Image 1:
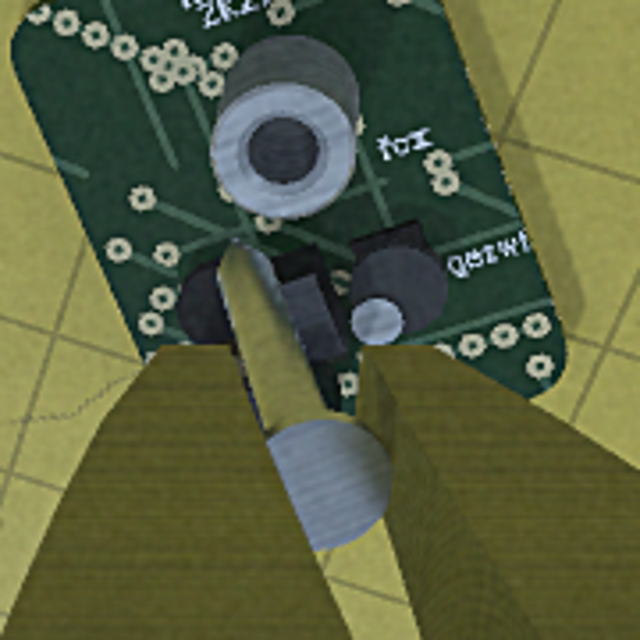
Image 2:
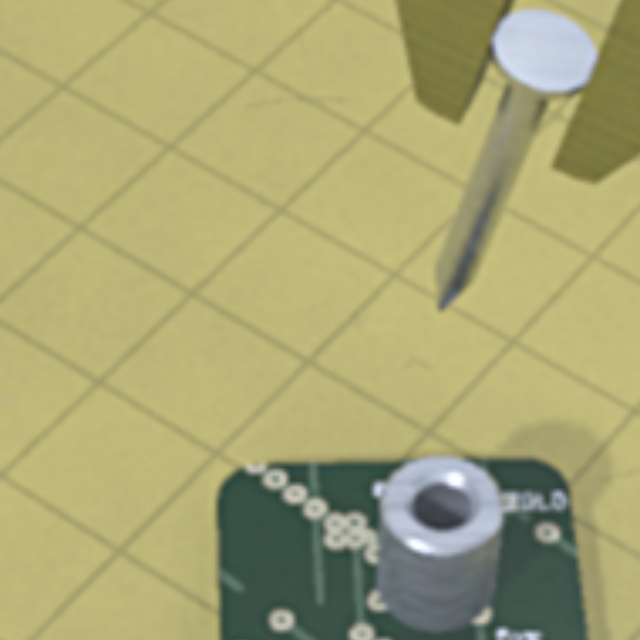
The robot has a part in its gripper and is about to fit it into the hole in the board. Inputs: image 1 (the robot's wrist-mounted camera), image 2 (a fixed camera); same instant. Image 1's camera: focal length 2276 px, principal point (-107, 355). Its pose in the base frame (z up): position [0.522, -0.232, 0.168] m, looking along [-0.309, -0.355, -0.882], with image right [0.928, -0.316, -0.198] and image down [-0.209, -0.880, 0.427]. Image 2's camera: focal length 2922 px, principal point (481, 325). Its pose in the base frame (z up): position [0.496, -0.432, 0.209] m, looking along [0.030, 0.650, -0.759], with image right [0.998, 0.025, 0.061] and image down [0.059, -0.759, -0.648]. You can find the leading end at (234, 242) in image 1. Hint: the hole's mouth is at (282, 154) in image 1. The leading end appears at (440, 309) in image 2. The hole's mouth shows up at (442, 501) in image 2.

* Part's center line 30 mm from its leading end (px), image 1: (314, 474)
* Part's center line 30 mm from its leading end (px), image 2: (540, 61)
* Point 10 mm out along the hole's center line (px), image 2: (448, 427)
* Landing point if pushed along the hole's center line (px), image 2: (427, 476)
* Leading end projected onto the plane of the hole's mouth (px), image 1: (254, 124)
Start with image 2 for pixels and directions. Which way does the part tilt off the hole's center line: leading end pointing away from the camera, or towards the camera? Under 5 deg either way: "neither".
neither
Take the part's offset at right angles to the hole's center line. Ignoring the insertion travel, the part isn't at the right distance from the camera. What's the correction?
Bring it closer to the camera.
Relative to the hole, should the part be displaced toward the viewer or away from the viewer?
Toward the viewer
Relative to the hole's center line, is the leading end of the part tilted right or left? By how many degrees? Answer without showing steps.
Left, 11 deg
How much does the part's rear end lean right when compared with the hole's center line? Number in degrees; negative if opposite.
11
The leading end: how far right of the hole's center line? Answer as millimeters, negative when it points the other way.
-1
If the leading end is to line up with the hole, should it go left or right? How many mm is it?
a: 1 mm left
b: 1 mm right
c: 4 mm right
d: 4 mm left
b
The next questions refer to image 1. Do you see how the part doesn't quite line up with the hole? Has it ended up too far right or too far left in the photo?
It's ended up too far left.
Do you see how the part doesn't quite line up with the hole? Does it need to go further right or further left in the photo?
It needs to go further right.
